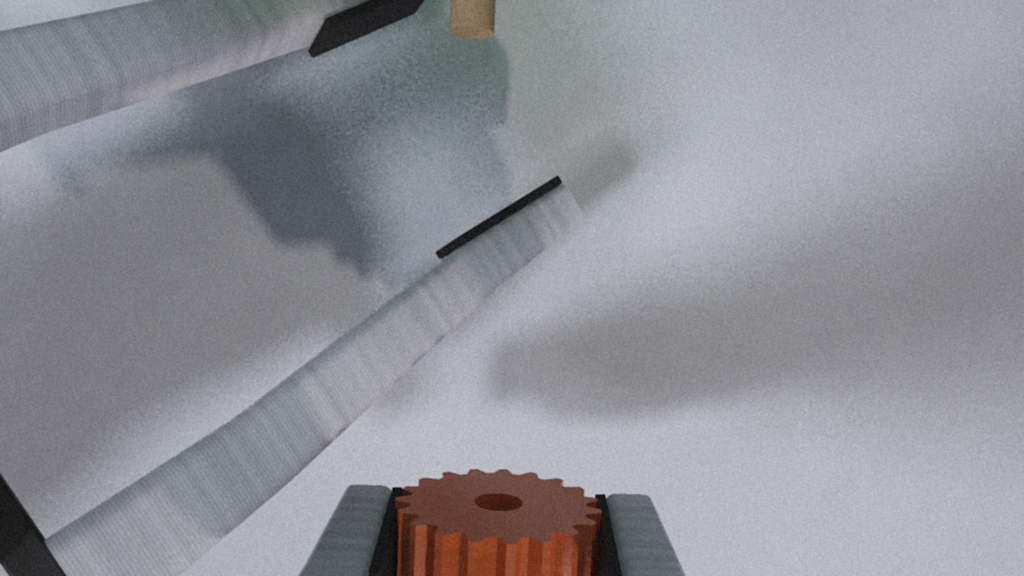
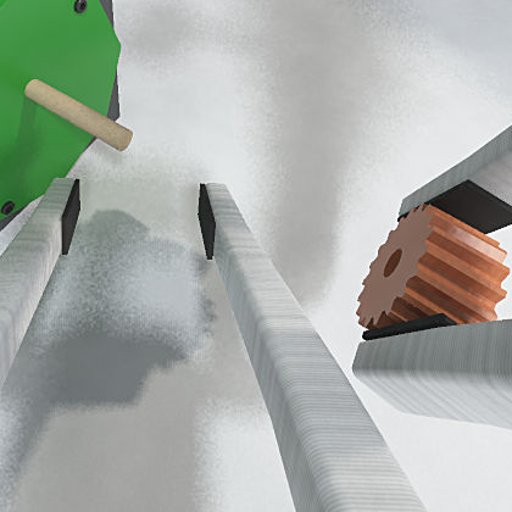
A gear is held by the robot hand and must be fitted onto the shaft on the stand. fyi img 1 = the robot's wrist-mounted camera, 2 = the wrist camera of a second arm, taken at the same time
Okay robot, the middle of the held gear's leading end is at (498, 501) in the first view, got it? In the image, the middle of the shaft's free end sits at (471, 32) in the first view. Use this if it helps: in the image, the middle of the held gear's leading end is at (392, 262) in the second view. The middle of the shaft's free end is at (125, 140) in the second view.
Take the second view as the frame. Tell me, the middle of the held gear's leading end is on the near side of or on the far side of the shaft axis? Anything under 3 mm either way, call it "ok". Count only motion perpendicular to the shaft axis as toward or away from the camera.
Far side
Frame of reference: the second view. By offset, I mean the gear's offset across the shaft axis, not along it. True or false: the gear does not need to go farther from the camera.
True
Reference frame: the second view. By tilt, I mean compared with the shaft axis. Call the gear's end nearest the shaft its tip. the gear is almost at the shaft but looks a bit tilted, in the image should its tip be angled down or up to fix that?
its tip should be angled down.
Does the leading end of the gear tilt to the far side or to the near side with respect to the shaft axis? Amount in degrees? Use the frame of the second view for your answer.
5.1 degrees to the near side
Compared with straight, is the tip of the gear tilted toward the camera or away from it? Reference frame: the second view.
The tip is tilted 5.1° toward the camera.
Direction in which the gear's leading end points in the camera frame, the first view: [0.05, -0.99, -0.12]
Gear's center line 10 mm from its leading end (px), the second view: (433, 287)
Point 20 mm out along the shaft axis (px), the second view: (176, 169)
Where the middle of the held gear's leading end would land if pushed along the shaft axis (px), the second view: (139, 127)
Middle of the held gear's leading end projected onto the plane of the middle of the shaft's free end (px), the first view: (517, 35)
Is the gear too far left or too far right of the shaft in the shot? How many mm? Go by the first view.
Right, 7.8 mm
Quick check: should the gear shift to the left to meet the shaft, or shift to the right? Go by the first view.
It should shift to the left.
